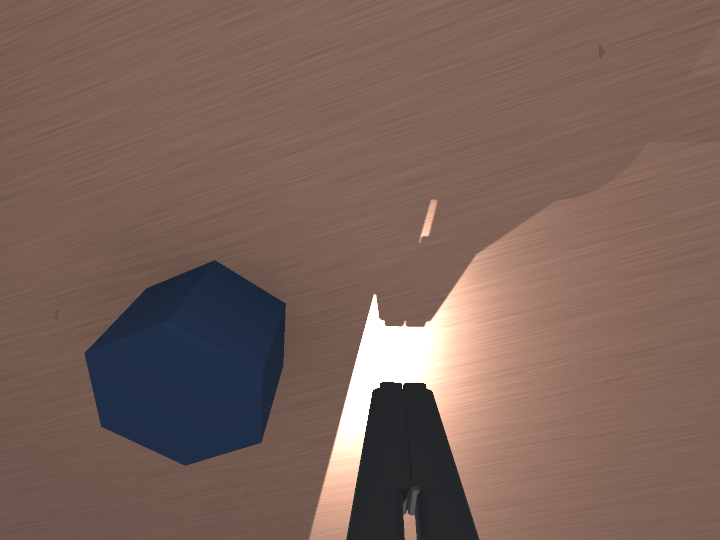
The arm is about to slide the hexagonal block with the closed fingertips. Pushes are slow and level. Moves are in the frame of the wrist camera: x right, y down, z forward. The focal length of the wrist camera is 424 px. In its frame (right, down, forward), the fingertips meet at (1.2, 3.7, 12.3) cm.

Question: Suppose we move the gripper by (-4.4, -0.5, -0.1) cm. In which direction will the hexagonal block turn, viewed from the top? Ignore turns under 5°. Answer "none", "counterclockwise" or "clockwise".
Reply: none

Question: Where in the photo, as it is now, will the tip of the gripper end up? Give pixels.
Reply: (248, 380)

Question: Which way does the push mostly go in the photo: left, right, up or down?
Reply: left

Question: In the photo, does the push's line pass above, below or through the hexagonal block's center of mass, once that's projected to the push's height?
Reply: Through it

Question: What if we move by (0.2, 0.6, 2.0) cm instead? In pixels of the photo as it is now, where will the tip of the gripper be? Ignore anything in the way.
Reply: (401, 397)
